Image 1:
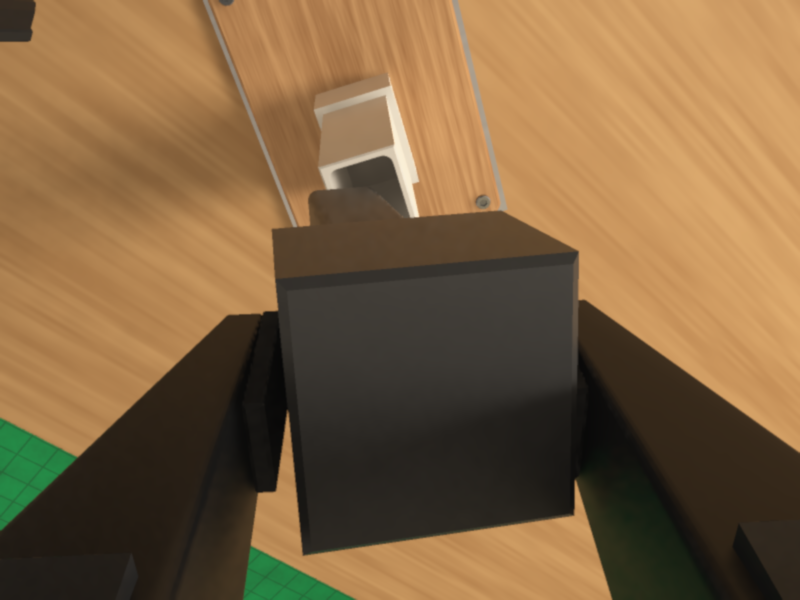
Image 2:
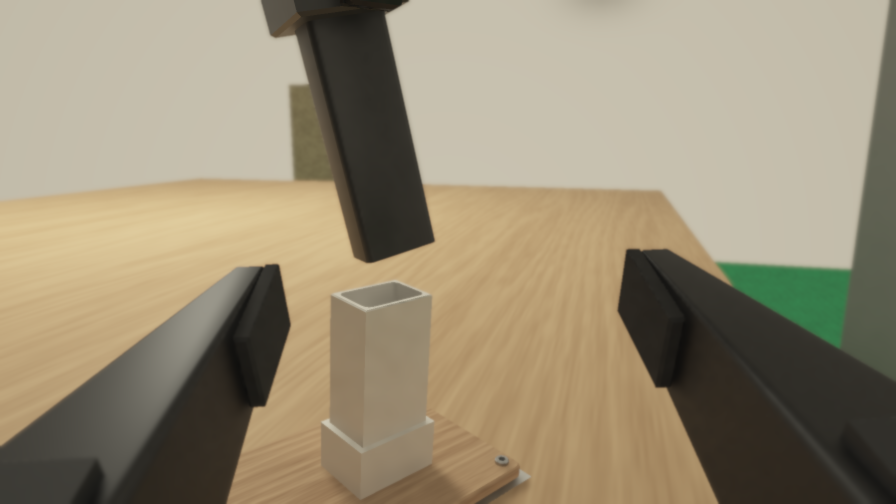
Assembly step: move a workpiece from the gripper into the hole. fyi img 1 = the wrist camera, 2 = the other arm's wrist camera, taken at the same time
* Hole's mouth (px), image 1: (372, 205)
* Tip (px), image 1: (345, 238)
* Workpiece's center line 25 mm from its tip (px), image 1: (359, 264)
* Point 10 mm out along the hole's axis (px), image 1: (374, 223)
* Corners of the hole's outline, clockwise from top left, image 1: (326, 172), (390, 152), (416, 237), (356, 255)
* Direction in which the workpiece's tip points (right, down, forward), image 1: [-0.17, -0.27, 0.95]
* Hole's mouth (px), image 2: (382, 293)
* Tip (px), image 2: (394, 249)
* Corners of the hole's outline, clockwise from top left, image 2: (337, 293), (394, 281), (425, 294), (367, 308)
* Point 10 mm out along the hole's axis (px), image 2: (382, 262)
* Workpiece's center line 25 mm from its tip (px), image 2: (373, 164)
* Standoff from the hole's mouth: 15.8 mm
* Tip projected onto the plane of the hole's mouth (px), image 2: (392, 300)
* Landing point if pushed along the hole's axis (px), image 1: (345, 209)
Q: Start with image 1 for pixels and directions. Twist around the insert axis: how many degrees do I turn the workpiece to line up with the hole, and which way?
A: 15°, counterclockwise
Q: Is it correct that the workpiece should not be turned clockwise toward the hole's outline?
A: Yes
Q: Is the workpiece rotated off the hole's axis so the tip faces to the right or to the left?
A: Left
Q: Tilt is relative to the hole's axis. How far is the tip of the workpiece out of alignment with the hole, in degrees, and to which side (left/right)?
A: 7 degrees, left
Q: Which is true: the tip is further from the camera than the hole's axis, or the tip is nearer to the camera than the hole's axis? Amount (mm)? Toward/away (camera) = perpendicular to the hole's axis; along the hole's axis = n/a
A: 0.8 mm further
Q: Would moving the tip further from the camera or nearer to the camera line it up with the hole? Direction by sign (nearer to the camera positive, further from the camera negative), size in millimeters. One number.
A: 0.8
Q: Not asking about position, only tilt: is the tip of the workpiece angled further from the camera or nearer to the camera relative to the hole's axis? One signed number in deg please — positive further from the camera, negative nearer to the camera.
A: 14
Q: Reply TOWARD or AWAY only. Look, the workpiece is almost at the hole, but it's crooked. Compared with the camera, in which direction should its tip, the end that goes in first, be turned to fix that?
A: TOWARD
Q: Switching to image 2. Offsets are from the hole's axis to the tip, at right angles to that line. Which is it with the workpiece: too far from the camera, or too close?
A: Too close to the camera, 5.7 mm.
